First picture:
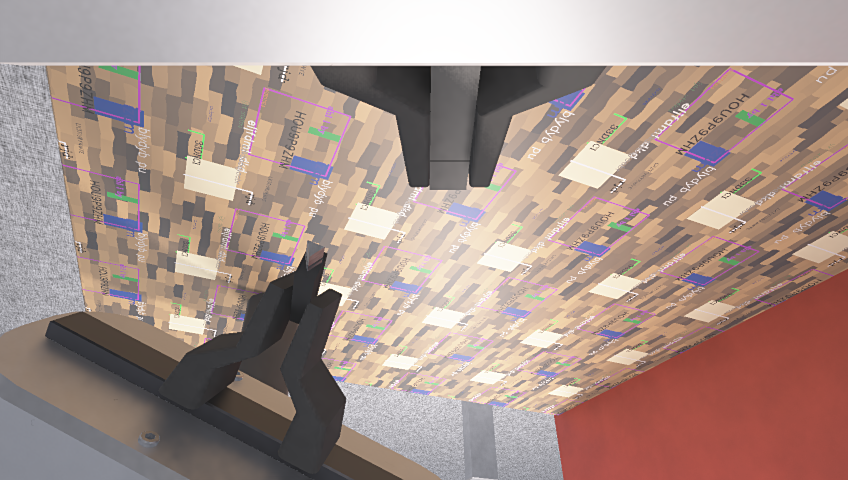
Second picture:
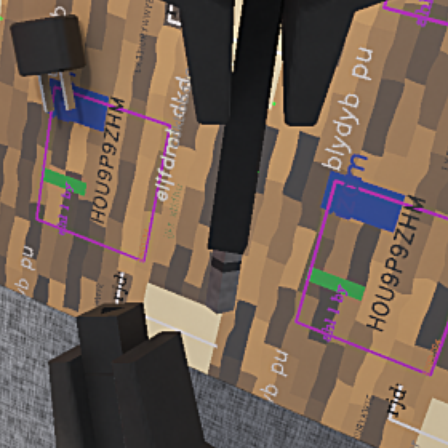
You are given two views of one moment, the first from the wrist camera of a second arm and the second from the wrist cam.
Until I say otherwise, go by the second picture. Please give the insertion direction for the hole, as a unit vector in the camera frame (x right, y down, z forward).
[0.13, 0.98, 0.13]
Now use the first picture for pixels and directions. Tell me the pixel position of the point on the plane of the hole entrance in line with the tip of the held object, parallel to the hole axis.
(310, 238)
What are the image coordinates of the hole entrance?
(447, 173)
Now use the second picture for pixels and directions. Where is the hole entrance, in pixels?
(110, 309)
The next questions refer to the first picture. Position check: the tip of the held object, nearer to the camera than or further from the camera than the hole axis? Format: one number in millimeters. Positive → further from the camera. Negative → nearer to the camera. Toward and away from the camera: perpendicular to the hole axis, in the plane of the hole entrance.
-13.3
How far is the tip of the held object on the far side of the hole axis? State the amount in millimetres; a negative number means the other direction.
-13.3
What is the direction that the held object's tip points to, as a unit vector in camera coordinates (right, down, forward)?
[0.25, -0.41, -0.88]
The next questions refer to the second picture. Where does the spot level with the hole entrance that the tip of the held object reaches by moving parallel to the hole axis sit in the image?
(222, 337)
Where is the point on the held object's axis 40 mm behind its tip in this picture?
(260, 26)
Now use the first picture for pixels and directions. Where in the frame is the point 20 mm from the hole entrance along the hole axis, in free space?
(444, 220)
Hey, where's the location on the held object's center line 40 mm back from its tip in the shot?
(304, 302)
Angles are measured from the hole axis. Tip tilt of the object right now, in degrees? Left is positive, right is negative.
-14°
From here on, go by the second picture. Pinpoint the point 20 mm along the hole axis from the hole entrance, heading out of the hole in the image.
(93, 198)
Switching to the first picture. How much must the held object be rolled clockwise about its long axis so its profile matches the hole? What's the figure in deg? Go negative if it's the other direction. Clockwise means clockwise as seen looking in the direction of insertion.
18
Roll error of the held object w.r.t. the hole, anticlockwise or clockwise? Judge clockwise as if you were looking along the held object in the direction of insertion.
anticlockwise
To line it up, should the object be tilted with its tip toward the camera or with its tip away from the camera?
Tilt it 8° with its tip away from the camera.
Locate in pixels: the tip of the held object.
(314, 247)
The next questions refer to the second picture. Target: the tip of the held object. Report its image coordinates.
(218, 310)
